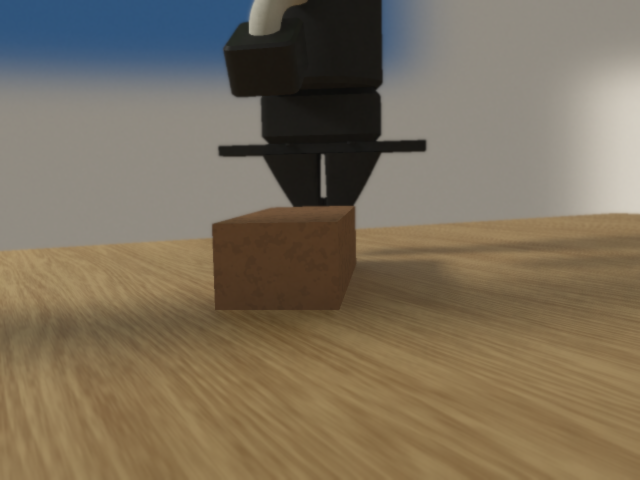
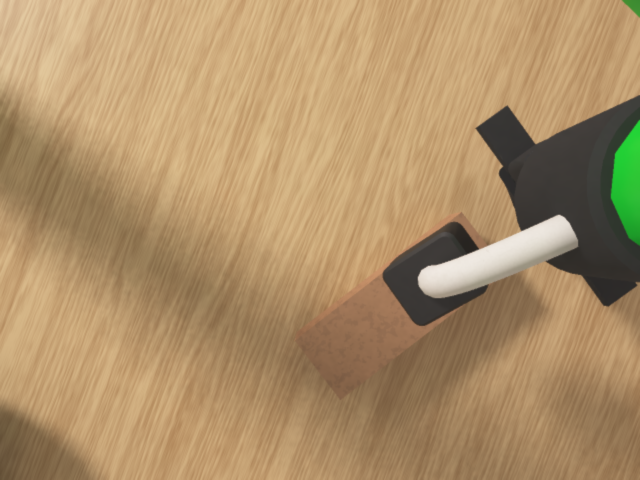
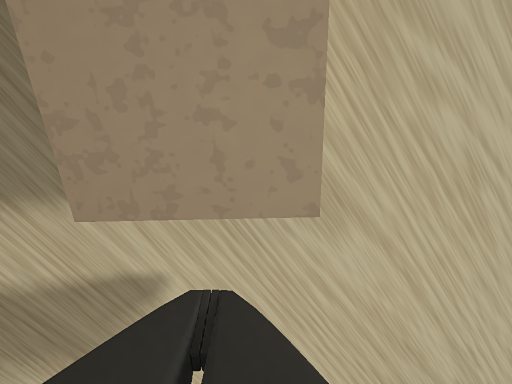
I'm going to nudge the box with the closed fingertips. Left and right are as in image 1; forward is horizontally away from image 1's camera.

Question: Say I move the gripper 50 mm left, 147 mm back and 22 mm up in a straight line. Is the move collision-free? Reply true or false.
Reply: false
